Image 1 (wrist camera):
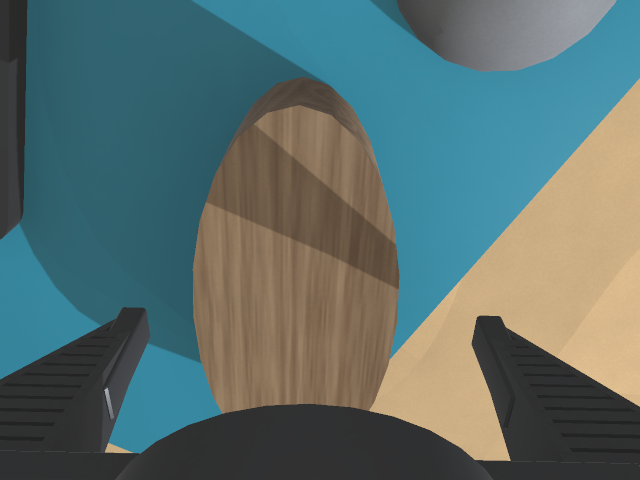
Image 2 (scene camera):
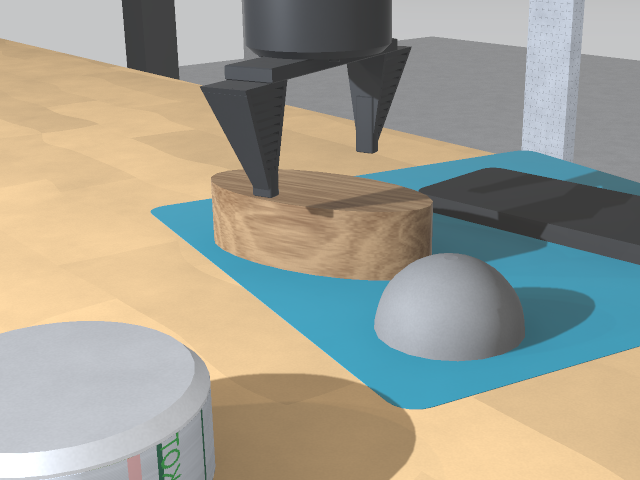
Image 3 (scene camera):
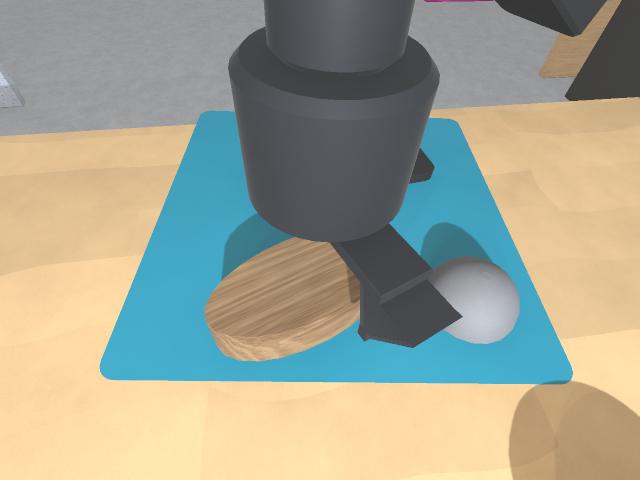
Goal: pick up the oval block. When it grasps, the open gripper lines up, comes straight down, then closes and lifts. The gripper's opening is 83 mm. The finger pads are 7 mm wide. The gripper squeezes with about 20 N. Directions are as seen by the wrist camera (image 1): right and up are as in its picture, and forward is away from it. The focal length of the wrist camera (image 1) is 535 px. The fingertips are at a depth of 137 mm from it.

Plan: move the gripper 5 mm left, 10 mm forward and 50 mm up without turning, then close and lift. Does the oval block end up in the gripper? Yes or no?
Yes

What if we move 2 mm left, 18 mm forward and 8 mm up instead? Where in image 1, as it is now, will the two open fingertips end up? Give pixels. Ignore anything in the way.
(161, 284) and (448, 291)

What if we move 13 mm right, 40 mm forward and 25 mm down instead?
(226, 380) and (477, 385)

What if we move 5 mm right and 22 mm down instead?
(169, 408) and (494, 415)

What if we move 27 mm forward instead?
(176, 309) and (448, 315)

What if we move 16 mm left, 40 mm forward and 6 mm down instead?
(137, 321) and (389, 326)
